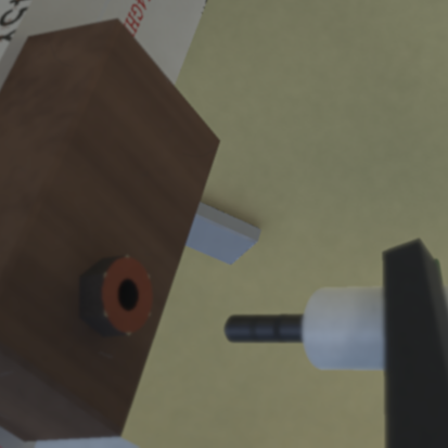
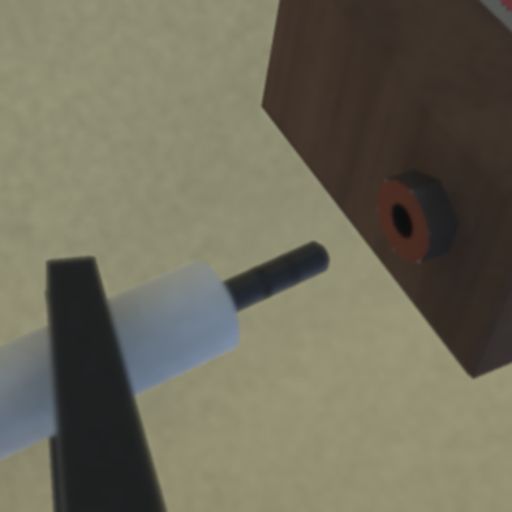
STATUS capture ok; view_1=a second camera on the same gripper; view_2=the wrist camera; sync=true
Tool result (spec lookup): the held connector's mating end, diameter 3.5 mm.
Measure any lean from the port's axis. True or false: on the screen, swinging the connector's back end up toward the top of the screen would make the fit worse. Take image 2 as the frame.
False

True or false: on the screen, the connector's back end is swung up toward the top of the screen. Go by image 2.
False

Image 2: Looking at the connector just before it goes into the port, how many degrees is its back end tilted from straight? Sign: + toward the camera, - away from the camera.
+2°

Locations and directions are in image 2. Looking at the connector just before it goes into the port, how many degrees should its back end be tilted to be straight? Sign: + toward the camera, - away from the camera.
-2°

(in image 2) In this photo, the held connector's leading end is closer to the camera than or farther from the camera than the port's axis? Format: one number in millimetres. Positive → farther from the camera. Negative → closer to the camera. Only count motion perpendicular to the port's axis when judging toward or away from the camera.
-5.8

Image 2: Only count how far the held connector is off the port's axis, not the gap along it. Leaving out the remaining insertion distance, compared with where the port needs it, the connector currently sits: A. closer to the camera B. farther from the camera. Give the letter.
A
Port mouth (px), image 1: (128, 294)
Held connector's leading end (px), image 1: (229, 328)
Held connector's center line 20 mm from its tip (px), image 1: (367, 328)
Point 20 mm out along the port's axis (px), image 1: (260, 281)
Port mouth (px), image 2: (402, 220)
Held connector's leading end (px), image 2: (322, 254)
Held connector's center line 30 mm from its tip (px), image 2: (75, 367)
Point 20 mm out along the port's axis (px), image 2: (250, 274)
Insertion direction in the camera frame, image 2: [0.90, -0.28, 0.34]
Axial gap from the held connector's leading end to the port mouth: 13.9 mm
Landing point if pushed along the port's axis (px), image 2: (429, 216)
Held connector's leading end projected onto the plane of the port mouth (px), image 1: (139, 336)

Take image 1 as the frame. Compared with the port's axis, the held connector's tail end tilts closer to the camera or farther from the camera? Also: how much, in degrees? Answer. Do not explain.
Closer, 3 degrees

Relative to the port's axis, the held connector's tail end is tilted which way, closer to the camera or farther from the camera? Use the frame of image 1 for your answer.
Closer
